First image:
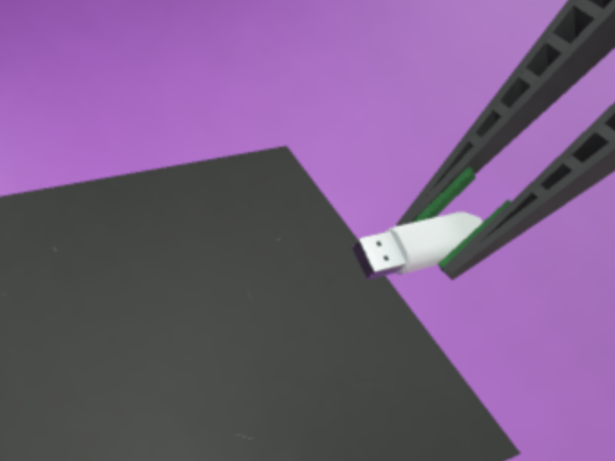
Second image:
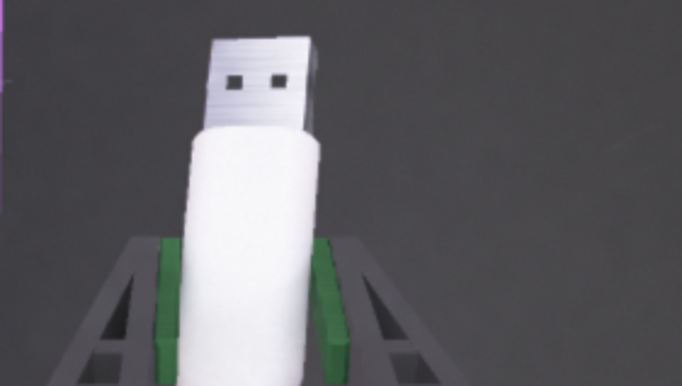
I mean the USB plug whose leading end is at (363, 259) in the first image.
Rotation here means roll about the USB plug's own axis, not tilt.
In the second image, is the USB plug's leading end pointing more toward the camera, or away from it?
away

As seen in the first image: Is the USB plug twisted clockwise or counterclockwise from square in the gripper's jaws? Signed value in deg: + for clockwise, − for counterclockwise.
+15.5

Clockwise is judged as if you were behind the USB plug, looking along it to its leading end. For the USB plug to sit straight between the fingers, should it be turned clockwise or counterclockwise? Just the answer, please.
clockwise
